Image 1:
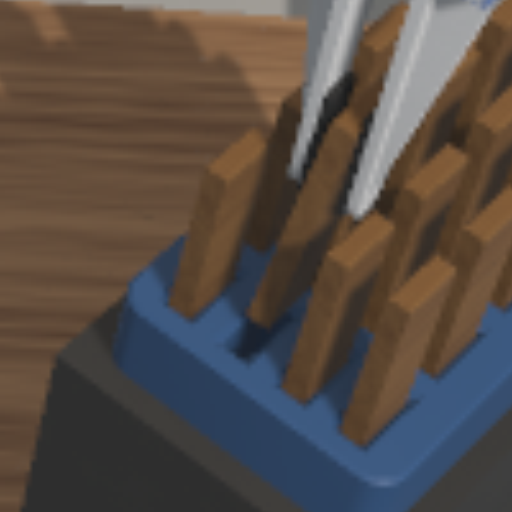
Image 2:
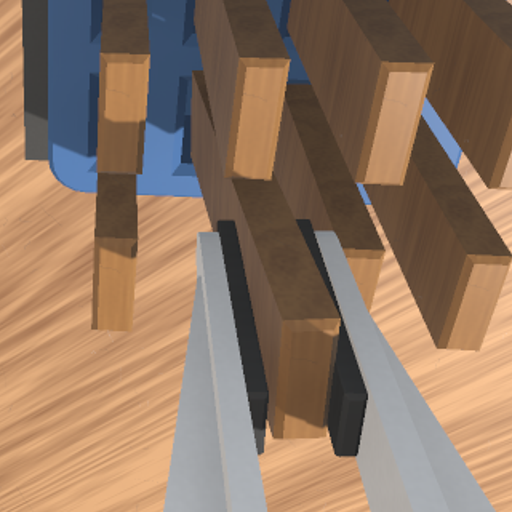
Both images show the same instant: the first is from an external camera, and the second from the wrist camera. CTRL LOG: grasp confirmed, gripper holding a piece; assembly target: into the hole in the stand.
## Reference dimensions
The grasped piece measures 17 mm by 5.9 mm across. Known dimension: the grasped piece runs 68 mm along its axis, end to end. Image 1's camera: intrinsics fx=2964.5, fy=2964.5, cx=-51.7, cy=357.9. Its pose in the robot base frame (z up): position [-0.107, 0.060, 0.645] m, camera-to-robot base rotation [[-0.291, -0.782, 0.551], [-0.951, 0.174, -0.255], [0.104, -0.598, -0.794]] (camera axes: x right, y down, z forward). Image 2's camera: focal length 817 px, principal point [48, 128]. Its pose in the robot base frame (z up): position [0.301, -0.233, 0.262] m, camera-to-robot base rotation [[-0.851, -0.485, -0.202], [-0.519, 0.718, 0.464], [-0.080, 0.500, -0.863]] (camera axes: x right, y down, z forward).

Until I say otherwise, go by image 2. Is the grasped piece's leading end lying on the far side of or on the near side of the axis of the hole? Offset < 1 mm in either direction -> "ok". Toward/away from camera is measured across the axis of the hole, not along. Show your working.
Image 2: tip at [207, 111], hole at [203, 128]
Image 1: tip at [276, 303], hole at [259, 326]
Let g be the gap along the axis, d the offset away from image 2's camera, and s the offset to the right in image 2
s ≈ 1.2 mm
In image 2 it looks -2.9 mm out along the axis: 0.51 g + 0.86 d - 0.01 s = -2.9
In image 1 it looks 6.0 mm out along the axis: 0.63 g - 0.76 d - 0.14 s = 6.0
Solving: g = 3.3 mm, d = -5.3 mm
Answer: Near side
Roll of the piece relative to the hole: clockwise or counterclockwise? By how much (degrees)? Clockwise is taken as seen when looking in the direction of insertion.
4 degrees counterclockwise
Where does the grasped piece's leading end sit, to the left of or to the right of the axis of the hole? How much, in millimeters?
1.2 mm right
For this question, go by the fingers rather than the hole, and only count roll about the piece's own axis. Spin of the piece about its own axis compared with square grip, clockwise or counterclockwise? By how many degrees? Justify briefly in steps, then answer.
Across its tip, its midline runs from [195, 111] to [218, 110]
Square in the fingers, that would run from [195, 111] to [218, 110]
So it's rolled about 0°
Answer: 0 degrees
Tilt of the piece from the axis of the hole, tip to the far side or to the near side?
Far side
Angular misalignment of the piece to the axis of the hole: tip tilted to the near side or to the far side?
Far side
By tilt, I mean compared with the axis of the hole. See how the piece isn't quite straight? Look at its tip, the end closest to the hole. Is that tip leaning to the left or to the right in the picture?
Left
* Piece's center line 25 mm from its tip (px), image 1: [308, 234]
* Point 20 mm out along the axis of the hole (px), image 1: [276, 270]
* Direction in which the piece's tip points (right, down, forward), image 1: [-0.19, 0.59, 0.78]
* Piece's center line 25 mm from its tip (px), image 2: [232, 182]
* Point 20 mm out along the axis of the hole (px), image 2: [213, 188]
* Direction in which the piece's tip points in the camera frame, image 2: [0.02, -0.45, 0.89]
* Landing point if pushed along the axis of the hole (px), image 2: [205, 102]
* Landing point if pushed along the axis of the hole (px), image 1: [273, 312]
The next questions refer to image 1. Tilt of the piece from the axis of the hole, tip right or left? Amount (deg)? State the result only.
5 degrees left
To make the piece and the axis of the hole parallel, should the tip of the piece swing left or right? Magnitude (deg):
5 degrees right
